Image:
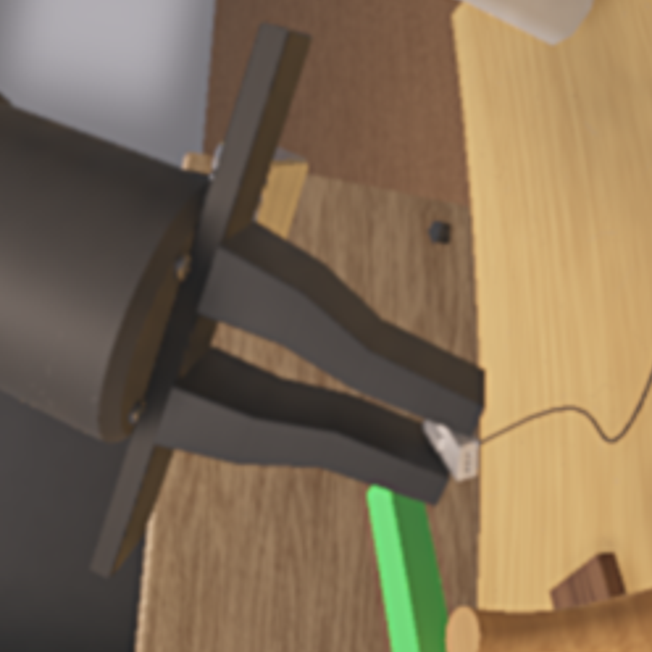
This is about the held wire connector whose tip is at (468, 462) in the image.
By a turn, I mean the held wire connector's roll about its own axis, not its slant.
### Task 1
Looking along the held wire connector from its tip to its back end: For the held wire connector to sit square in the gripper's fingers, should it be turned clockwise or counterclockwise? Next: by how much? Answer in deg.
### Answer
26.1 deg clockwise

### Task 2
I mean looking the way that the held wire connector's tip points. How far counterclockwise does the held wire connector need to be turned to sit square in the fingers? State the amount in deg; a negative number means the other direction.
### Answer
+26.1
